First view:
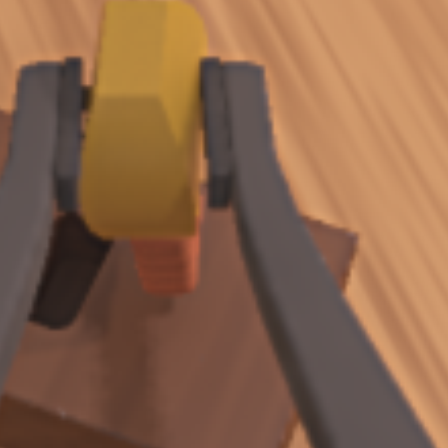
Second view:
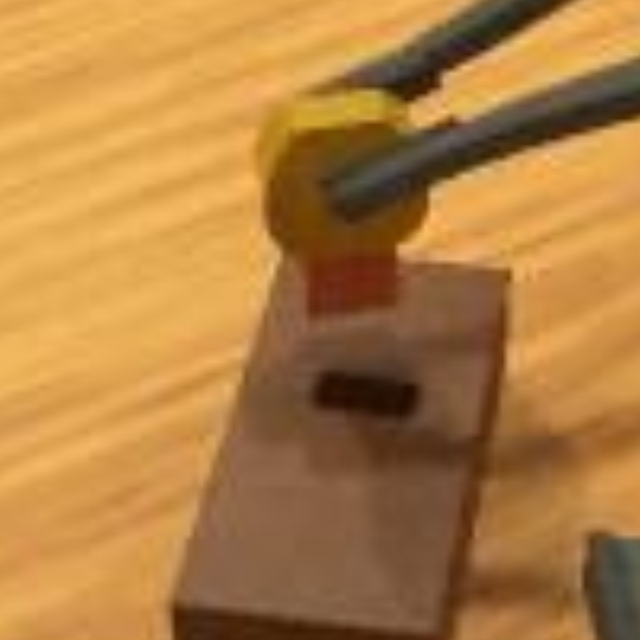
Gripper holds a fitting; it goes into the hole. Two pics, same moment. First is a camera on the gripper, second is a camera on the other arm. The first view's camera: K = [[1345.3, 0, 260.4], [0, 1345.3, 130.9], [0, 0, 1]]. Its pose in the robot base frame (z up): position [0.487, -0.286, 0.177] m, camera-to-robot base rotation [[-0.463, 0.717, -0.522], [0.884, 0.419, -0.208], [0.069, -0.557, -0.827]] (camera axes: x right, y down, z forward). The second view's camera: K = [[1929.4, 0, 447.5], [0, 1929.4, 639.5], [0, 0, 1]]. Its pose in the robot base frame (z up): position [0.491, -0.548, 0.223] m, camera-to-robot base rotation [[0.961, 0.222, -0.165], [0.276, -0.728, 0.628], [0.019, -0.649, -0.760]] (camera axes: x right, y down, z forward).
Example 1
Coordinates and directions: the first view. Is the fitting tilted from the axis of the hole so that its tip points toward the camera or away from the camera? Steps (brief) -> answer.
If it were straight, the fitting would be seen about 29° from end-on
It's seen about 33° from end-on
Its upper end leans 33 - 29 = 4° away from the camera, so its tip points toward the camera
So: toward
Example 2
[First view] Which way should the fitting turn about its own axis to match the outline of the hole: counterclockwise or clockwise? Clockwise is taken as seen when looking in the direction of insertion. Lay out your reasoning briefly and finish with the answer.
Across its tip, its midline runs from (147, 245) to (198, 245)
Matched to the hole, that would run from (149, 238) to (196, 252)
So it's rolled about 19° counterclockwise
So: clockwise
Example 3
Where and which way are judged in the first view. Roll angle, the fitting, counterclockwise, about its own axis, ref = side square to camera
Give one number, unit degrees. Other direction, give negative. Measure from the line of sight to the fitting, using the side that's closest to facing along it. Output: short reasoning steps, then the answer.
Across its tip, its midline runs from (147, 245) to (198, 245)
Square to the camera, that would run from (147, 250) to (198, 240)
So it's rolled about 13° clockwise
So: -13
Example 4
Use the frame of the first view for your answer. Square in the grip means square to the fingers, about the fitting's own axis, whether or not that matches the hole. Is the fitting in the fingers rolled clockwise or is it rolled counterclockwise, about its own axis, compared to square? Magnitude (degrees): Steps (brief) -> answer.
Across its tip, its midline runs from (147, 245) to (198, 245)
Square in the fingers, that would run from (147, 247) to (198, 243)
So it's rolled about 5° clockwise
So: 5 degrees clockwise
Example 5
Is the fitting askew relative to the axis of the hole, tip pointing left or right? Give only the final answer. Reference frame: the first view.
right
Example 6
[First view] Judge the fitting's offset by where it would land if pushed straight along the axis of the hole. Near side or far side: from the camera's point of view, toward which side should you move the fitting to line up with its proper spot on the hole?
Far side
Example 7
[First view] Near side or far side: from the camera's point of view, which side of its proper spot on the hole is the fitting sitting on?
Near side
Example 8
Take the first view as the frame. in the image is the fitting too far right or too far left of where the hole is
too far right
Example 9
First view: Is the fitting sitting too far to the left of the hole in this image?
No
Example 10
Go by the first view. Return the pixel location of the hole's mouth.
(64, 269)
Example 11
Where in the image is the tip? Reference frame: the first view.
(172, 245)
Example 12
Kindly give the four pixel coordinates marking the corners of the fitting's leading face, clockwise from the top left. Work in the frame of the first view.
(151, 199), (201, 198), (195, 294), (142, 294)
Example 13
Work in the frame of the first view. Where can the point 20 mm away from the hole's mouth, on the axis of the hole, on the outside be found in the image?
(55, 188)
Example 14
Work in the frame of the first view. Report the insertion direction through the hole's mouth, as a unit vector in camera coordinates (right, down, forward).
[-0.07, 0.56, 0.83]
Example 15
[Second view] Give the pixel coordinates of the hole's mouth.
(366, 394)
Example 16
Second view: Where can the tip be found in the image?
(350, 298)
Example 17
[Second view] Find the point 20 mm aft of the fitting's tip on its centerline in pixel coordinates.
(343, 204)
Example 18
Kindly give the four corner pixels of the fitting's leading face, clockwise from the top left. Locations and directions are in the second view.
(303, 289), (392, 277), (398, 307), (308, 320)
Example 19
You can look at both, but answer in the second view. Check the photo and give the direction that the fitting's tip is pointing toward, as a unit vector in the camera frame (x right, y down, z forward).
[0.01, 0.54, 0.84]
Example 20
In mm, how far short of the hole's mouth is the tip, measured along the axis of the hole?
7.6 mm
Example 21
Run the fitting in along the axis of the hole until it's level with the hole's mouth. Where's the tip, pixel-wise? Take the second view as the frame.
(351, 335)
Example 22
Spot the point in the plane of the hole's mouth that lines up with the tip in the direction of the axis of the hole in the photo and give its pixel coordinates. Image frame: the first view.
(172, 273)
